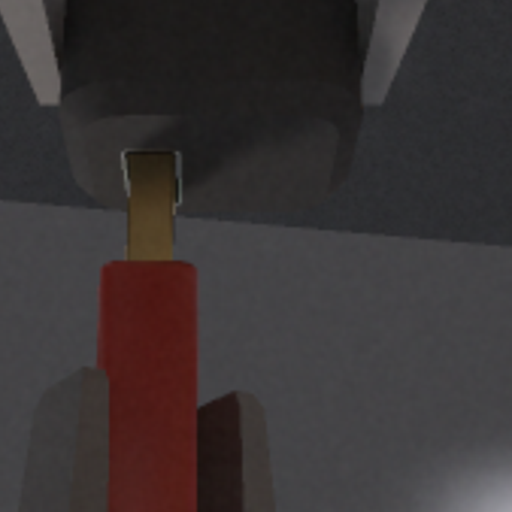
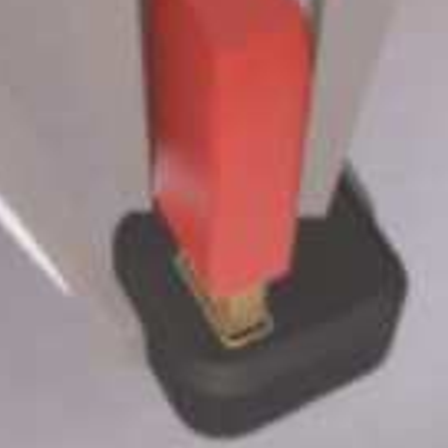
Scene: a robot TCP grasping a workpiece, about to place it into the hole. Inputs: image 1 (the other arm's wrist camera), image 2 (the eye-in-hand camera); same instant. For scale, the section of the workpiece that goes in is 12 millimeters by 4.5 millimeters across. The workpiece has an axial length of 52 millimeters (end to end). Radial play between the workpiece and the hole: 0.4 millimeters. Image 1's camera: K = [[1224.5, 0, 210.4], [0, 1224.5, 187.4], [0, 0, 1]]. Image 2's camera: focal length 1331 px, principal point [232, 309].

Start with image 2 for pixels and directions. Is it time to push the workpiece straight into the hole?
Yes. It's lined up and straight, so slide it straight in.
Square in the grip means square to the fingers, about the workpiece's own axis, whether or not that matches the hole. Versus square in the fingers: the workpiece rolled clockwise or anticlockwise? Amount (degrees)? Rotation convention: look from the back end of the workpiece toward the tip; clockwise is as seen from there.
Anticlockwise, 28 deg
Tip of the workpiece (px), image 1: [152, 178]
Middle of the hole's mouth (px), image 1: [152, 178]
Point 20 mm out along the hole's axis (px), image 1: [148, 362]
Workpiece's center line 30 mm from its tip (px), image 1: [146, 465]
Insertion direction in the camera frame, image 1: [0.00, -0.91, 0.42]
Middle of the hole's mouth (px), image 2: [223, 290]
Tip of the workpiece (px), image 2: [221, 287]
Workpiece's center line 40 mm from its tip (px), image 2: [228, 71]
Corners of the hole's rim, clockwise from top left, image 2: [176, 256], [217, 238], [271, 325], [230, 345]
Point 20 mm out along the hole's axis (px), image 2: [226, 197]
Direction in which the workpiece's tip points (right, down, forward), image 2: [-0.02, 0.46, 0.89]
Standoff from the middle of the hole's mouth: 0 mm
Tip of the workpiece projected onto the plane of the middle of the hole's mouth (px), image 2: [221, 288]
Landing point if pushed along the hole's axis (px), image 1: [152, 176]
